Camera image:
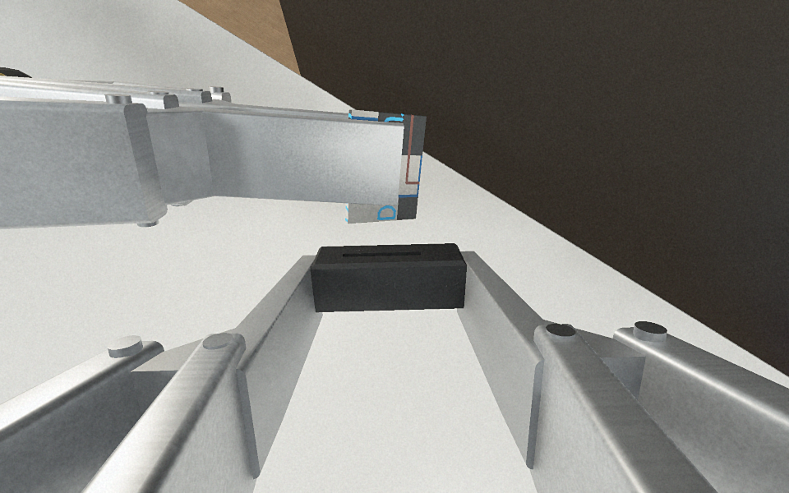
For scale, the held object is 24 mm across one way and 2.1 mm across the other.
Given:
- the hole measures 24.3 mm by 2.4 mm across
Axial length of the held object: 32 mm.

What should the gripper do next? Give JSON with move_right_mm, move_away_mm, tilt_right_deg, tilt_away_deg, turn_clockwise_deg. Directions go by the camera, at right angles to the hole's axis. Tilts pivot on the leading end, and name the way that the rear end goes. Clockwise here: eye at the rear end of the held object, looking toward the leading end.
{"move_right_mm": -0.3, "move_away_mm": -6.8, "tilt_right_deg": -6, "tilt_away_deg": -3, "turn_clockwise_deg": 27}

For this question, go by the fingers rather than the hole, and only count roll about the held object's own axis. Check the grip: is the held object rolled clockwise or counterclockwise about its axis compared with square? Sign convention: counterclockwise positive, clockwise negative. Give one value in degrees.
26.6

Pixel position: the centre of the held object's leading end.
(382,220)

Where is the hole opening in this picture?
(382,254)

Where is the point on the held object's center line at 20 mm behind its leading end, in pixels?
(386,155)

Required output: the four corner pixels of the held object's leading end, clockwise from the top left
(345,222), (412,217), (415,219), (347,224)

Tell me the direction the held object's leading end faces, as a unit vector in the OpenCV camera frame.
[-0.08, 0.93, 0.35]

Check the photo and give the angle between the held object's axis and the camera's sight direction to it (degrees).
74.2

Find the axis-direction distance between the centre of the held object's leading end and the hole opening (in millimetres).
8.7

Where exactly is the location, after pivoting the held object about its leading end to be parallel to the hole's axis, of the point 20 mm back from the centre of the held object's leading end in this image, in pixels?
(379,156)

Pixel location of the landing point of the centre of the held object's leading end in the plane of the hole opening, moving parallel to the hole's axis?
(382,245)
